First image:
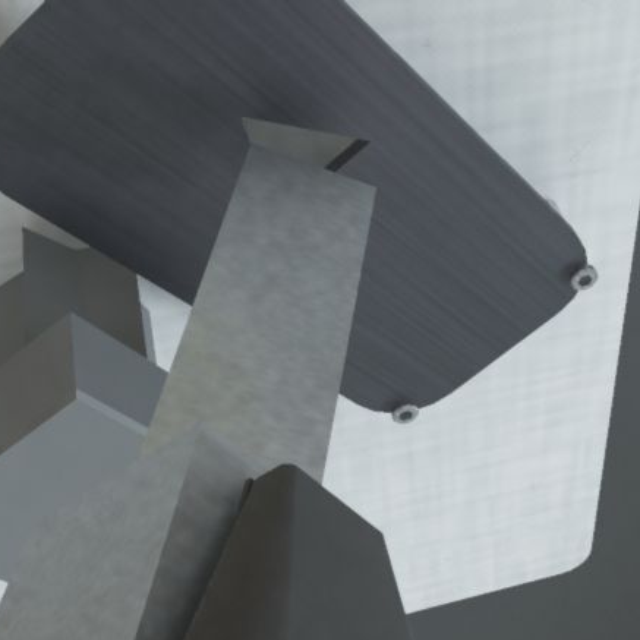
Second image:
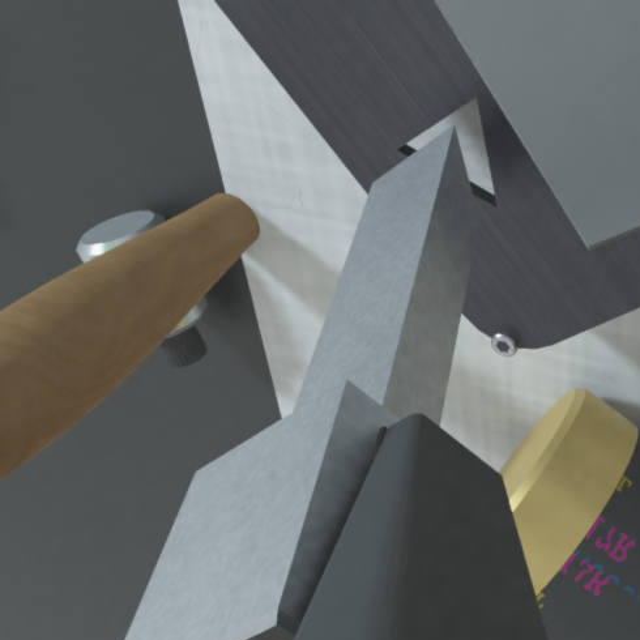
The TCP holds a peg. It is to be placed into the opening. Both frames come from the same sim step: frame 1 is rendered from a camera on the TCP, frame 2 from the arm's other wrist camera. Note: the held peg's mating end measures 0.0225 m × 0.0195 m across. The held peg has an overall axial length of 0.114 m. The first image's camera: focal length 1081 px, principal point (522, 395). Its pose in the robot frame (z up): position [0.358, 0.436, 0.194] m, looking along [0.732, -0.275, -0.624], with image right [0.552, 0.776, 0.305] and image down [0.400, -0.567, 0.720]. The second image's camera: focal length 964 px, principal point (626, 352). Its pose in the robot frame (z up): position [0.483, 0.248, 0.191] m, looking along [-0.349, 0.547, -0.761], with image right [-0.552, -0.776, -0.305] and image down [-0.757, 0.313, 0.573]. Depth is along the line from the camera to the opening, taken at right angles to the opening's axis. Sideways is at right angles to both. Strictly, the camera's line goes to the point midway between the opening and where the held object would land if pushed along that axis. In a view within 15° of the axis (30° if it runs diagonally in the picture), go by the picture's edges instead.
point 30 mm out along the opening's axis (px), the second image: (385, 220)
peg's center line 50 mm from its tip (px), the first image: (254, 379)
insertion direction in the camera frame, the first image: [-0.30, -0.72, 0.62]
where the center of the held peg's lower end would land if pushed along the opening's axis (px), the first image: (295, 160)

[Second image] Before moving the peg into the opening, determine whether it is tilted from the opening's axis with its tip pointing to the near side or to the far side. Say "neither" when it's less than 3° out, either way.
far side
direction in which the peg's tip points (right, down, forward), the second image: [0.00, -0.68, 0.73]
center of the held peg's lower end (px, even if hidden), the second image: (436, 174)
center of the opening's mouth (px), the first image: (297, 161)
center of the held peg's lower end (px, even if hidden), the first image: (305, 192)

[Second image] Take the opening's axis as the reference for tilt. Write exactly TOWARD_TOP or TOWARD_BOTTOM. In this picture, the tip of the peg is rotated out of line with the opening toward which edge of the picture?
TOWARD_TOP
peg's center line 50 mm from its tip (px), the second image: (392, 342)
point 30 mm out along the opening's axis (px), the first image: (328, 266)
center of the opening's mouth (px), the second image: (456, 153)
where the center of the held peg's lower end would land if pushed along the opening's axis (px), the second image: (457, 154)
